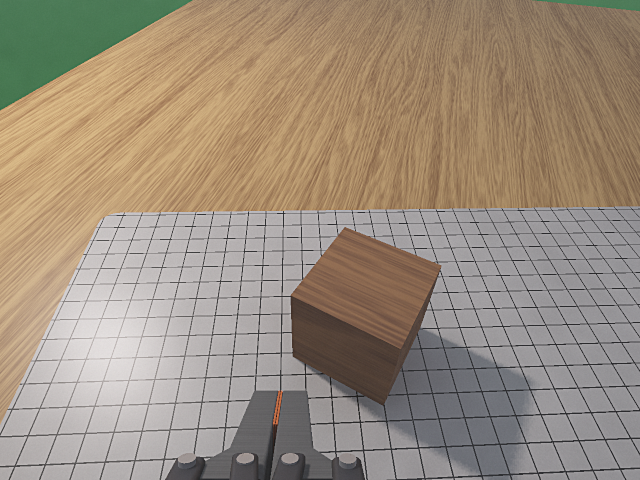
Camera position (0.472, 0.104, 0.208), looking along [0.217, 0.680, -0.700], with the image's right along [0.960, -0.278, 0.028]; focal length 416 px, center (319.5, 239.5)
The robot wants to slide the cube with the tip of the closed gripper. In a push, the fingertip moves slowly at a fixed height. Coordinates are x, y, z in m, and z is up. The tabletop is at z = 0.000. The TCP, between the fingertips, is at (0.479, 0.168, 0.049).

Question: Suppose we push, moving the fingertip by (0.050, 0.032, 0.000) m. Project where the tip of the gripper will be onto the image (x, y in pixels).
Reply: (373, 323)

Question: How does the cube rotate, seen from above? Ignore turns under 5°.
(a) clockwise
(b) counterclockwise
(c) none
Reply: b

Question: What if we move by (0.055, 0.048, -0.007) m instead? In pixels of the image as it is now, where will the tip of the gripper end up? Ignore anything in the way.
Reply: (369, 301)

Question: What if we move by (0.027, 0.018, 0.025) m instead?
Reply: (336, 326)

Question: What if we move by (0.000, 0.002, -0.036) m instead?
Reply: (282, 450)

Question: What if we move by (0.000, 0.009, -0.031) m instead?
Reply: (278, 429)

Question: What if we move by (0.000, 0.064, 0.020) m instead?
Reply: (248, 263)

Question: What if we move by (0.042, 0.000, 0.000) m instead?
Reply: (382, 392)
